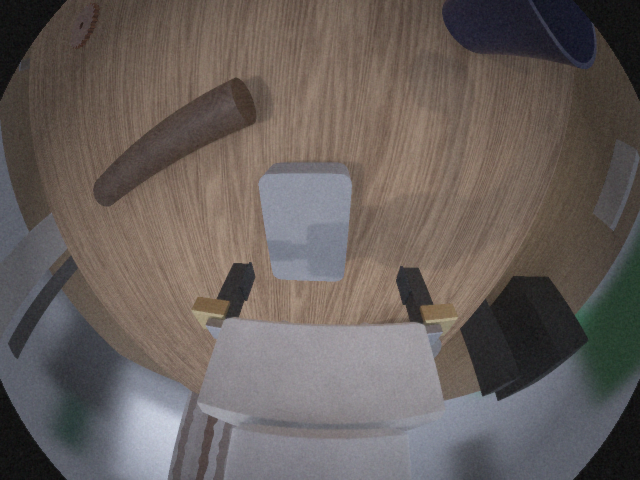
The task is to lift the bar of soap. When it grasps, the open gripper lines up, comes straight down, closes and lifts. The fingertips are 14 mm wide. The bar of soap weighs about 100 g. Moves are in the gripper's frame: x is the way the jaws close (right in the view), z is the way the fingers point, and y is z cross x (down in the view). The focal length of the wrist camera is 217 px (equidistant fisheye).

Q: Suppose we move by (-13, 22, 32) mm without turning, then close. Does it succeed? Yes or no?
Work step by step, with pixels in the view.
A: Open fingertips: (254, 262) and (368, 265)
Their height above the table: 14 mm
Way in: clear.
The fingers overlap it by 11 mm from their tips.
Width at the pads: 56 mm
Once gripped, the pads press on it head-on.
Weight: about 100 g
Center of mass: (307, 225), 36 mm horizontally from the middle of where it's gripped
The pads can hold that.
Answer: Yes
